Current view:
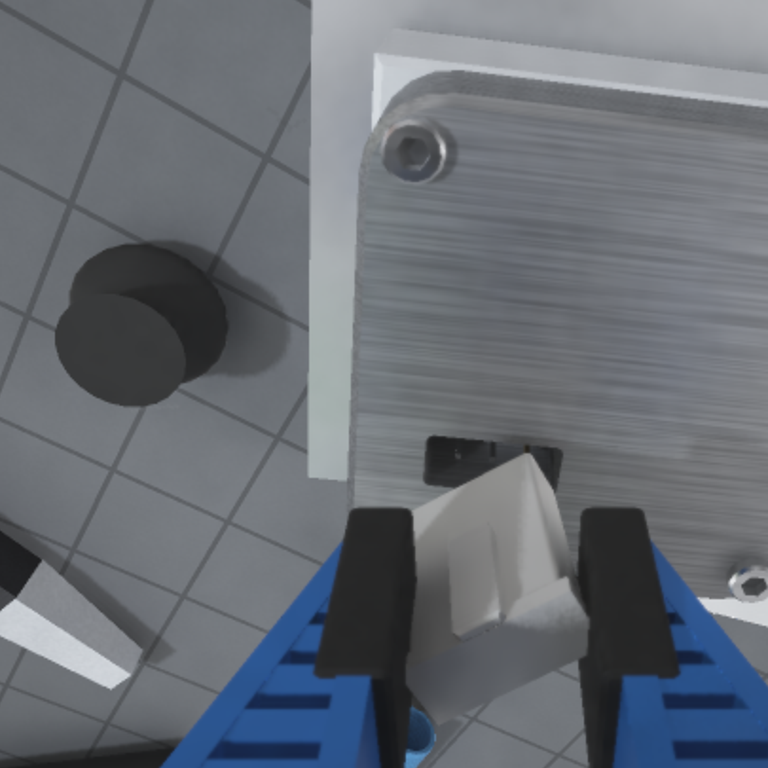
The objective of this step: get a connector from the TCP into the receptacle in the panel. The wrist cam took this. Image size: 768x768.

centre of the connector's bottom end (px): [482, 502]
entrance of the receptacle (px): [492, 466]
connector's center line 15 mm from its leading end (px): [492, 584]
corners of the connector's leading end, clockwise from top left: [409, 510], [528, 449], [555, 493], [438, 552]
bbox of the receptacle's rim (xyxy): [422, 434, 564, 498]
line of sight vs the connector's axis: 33°
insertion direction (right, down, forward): [0.01, -0.49, 0.87]
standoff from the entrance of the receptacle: 5.0 mm
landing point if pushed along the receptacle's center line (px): [483, 476]
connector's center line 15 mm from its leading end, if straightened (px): [478, 596]
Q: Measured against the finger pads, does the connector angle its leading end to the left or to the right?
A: left
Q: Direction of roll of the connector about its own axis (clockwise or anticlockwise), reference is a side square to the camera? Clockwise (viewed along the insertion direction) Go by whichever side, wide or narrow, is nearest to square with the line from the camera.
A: anticlockwise
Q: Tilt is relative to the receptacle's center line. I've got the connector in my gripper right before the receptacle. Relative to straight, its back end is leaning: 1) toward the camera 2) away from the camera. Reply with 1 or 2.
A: 1
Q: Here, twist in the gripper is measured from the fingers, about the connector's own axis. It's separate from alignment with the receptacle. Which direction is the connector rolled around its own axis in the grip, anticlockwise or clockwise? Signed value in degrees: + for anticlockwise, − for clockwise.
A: 28
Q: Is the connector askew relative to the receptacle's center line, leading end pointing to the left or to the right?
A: left
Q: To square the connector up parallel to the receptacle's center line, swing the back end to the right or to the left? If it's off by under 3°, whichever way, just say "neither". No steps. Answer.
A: left
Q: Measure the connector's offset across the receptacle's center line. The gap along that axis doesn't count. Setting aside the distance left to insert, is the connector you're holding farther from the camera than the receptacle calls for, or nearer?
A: Farther
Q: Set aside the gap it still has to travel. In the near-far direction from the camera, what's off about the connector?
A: It's too far from the camera.
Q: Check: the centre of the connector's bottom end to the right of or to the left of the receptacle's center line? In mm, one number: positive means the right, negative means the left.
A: -1.0
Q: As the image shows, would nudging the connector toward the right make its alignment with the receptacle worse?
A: No
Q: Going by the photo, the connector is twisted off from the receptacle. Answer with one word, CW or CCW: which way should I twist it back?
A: CW
